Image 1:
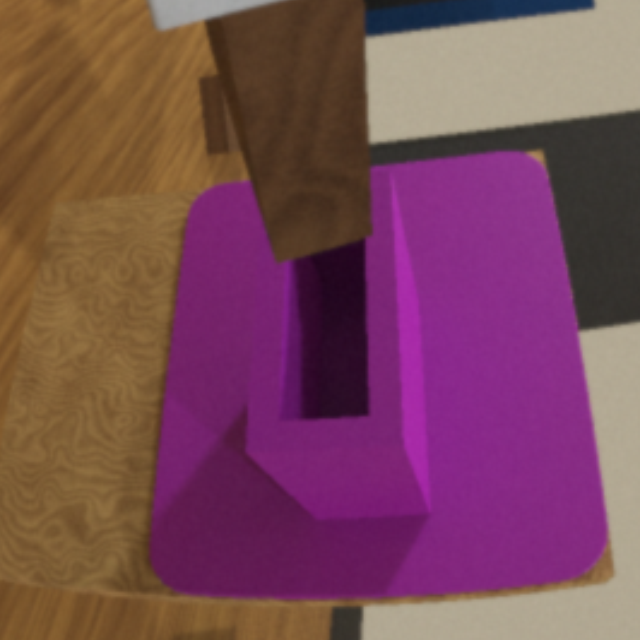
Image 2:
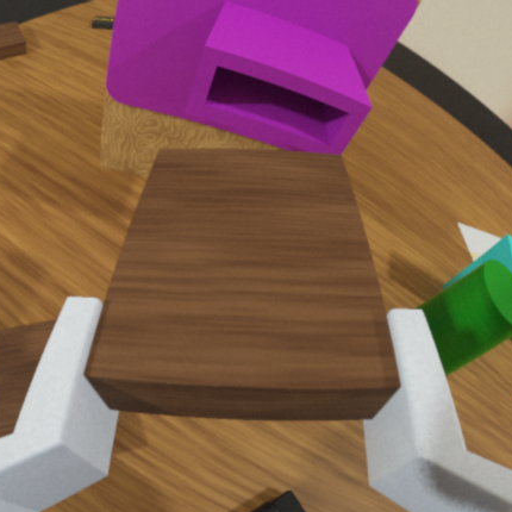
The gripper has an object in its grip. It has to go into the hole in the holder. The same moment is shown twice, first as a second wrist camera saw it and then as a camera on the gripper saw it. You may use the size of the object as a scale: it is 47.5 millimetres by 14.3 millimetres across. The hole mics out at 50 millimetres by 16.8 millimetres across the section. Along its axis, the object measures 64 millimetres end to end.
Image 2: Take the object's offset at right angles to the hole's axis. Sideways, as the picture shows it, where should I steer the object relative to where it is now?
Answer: Further right
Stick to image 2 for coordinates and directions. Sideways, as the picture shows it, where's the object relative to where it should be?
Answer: Too far left
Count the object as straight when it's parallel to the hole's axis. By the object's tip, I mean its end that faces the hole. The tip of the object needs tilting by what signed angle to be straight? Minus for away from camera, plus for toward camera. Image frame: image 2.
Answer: +7°
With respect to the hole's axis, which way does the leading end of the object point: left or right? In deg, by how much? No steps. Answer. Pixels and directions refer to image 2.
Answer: left, 2°
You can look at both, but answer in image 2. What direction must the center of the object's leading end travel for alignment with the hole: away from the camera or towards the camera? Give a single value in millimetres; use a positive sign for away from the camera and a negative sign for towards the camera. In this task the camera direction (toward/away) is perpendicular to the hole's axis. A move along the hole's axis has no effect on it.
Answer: 4
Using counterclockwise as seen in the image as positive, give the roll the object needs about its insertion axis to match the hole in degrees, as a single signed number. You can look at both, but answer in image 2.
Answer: -18
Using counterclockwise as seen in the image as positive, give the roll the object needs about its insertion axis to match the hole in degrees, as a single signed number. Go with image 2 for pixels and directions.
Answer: -18
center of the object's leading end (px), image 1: [281, 131]
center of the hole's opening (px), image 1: [324, 300]
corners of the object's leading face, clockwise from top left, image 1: [210, 47], [286, 28], [372, 236], [276, 264]
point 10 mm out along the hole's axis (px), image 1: [314, 275]
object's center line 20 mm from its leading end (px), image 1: [266, 39]
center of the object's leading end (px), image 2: [249, 171]
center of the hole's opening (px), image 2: [277, 107]
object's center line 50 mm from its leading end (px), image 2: [244, 330]
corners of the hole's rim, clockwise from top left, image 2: [217, 65], [350, 113], [329, 146], [204, 104]
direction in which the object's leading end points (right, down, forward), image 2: [0.03, -0.77, 0.64]
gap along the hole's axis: 42 mm
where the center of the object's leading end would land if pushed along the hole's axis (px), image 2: [257, 96]
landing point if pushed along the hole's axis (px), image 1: [330, 264]
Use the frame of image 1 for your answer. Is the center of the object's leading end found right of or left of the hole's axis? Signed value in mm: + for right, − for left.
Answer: 4
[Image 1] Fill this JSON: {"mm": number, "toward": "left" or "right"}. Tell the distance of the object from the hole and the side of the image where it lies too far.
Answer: {"mm": 4, "toward": "right"}
